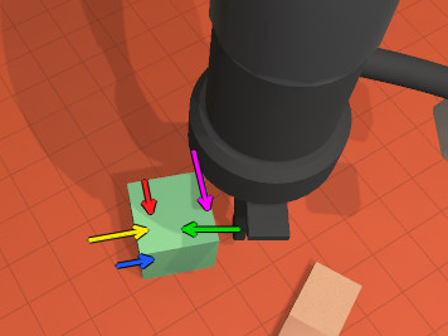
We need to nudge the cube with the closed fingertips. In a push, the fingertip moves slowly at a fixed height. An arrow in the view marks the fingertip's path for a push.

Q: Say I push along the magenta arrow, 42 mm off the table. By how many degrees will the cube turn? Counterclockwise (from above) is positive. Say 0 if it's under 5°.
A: -36
